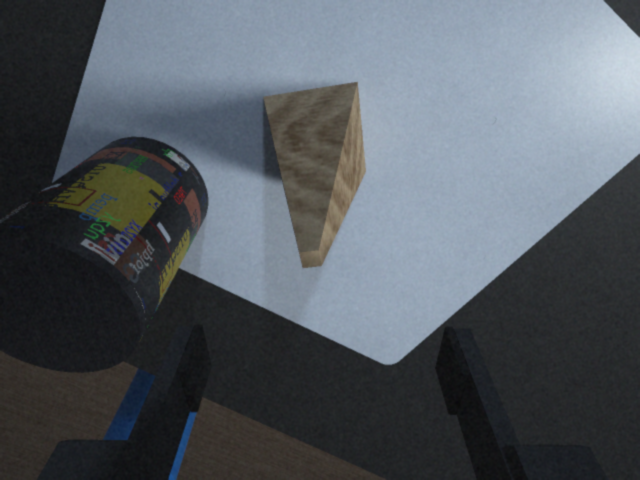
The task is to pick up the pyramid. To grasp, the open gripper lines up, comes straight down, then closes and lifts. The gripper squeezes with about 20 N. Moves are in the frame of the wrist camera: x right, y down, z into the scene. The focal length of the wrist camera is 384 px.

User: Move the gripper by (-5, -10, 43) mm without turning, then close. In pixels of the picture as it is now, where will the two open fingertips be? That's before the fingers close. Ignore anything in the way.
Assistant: (225, 292) and (393, 293)

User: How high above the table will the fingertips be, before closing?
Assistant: 104 mm

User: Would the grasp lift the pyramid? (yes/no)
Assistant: no

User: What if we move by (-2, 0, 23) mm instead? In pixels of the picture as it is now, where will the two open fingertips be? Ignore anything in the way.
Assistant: (220, 327) and (412, 329)

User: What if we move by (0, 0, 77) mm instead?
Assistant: (253, 302) and (391, 303)

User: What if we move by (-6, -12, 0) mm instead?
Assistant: (187, 305) and (418, 307)
